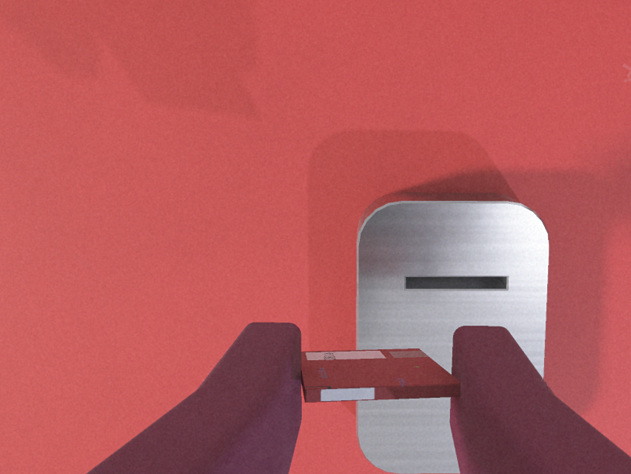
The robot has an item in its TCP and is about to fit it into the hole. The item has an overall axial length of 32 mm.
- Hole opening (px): (456, 283)
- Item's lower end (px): (359, 355)
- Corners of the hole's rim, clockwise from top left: (406, 277), (507, 277), (506, 289), (406, 289)
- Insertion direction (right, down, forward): [-0.03, -0.14, 0.99]
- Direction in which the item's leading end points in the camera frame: [-0.16, 0.03, 0.99]
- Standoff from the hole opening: 33 mm
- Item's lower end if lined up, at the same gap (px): (479, 324)
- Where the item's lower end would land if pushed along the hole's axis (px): (359, 307)
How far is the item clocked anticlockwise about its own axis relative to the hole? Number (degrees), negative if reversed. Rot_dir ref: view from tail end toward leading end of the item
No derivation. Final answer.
-1
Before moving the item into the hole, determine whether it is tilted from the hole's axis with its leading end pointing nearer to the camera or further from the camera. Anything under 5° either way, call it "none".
Further
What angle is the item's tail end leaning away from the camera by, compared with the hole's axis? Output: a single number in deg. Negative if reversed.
-8
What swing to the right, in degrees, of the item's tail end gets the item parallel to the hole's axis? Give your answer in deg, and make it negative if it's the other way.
-10
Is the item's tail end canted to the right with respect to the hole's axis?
Yes
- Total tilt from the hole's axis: 12°
